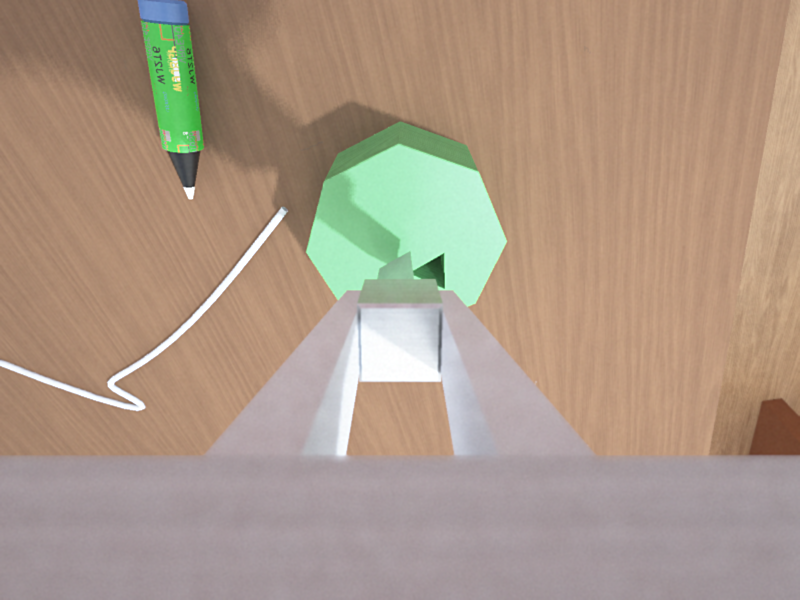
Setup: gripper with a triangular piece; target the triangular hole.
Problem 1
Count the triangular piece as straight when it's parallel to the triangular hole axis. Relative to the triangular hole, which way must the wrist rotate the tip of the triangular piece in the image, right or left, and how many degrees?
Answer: Right, 2 degrees
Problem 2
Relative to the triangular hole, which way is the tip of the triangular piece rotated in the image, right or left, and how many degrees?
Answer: Left, 2 degrees
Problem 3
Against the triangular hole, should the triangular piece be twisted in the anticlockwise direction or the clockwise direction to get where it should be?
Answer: anticlockwise
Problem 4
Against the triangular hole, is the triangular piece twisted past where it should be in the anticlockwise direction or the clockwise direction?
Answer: clockwise
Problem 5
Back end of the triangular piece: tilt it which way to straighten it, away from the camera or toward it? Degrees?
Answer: Away from the camera, 15°
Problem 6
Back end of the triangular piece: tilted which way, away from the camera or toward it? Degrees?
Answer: Toward the camera, 15°
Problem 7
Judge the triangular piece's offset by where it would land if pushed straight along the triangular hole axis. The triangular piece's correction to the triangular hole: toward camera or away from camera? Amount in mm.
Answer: Away from camera, 8 mm.
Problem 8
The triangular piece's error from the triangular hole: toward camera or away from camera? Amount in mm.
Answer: Toward camera, 8 mm.
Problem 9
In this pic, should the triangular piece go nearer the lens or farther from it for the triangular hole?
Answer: Farther
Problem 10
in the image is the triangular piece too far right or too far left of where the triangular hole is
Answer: too far left
